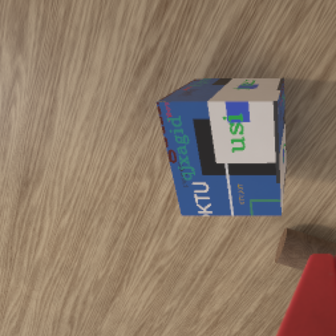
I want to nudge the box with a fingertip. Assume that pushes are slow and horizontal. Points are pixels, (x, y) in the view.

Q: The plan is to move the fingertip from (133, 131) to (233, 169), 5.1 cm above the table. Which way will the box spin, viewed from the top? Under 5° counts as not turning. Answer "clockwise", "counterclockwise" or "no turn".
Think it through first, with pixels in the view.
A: In the view, it goes mostly right.
The center of mass is at (235, 142). Projected to the push's height, it's at (233, 147).
The push's line passes below the center of mass.
Pushing right, below the center of mass, turns it counterclockwise.
Answer: counterclockwise
